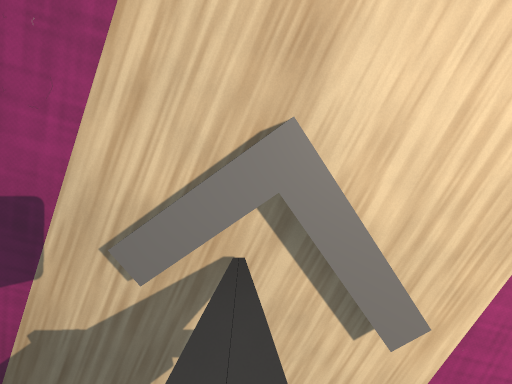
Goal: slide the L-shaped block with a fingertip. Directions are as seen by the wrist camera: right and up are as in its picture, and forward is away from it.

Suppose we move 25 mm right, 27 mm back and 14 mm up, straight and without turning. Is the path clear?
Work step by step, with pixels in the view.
Path of the gripper's tip: (239, 261) to (290, 248)
Height above the table: 5 mm to 29 mm
Nothing is in the way.
Answer: Yes
